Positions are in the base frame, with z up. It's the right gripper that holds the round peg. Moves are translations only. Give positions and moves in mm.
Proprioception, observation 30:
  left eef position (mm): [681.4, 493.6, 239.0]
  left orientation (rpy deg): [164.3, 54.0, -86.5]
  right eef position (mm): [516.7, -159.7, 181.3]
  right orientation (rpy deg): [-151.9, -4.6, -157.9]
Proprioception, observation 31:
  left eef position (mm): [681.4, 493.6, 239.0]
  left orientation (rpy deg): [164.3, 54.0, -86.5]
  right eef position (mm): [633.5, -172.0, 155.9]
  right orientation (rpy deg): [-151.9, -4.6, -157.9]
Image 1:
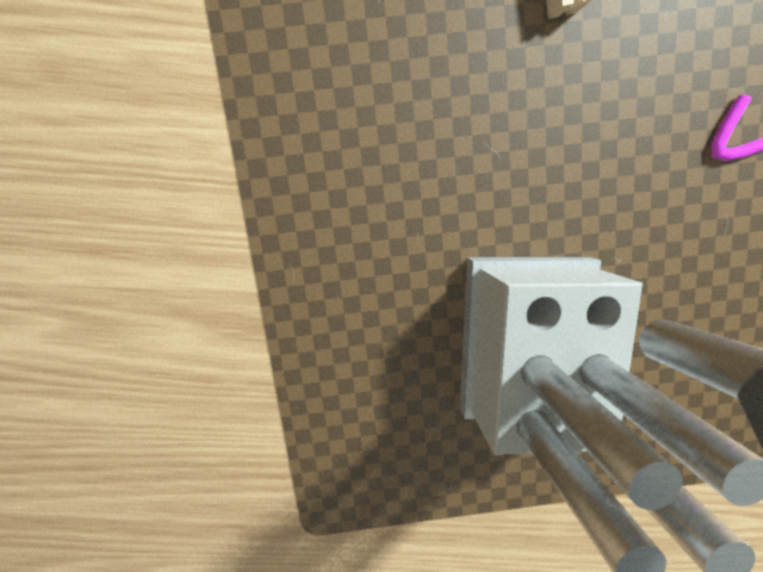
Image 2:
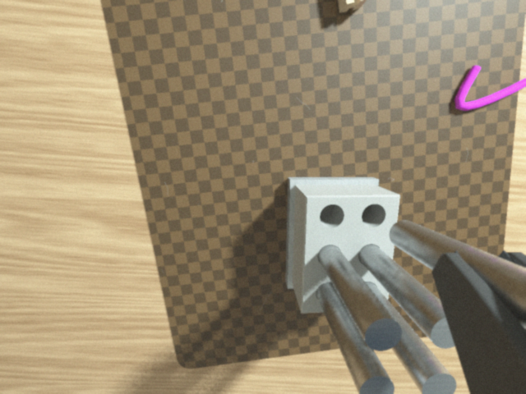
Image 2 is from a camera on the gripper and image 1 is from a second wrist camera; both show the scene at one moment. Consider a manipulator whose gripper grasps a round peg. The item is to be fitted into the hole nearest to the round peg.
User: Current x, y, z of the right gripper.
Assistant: [633.5, -172.0, 155.9]

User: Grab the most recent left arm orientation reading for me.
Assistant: [164.3, 54.0, -86.5]

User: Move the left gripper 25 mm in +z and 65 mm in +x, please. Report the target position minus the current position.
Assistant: [65.0, 0.0, 25.0]

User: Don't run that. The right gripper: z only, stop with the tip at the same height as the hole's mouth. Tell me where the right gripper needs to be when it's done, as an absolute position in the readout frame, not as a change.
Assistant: [633.5, -172.0, 125.3]
